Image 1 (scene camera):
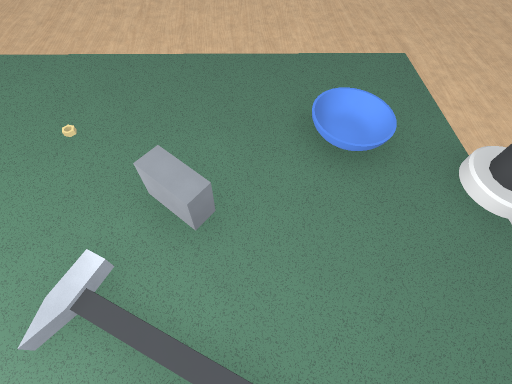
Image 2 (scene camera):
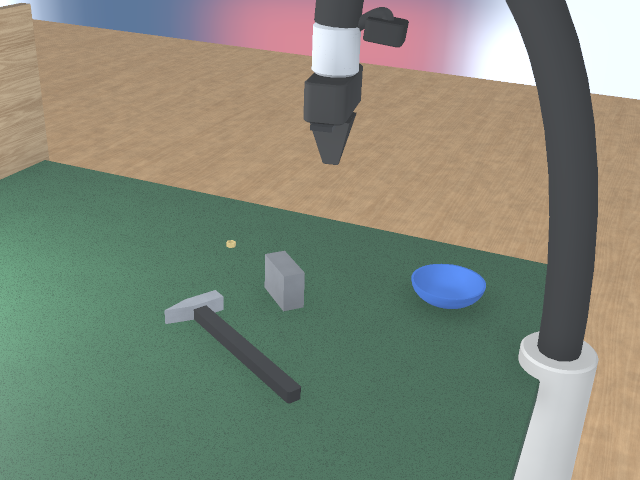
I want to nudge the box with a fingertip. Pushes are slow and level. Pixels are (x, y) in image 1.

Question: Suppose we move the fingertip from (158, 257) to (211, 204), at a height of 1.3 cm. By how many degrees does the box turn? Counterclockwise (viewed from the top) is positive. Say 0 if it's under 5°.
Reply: 53
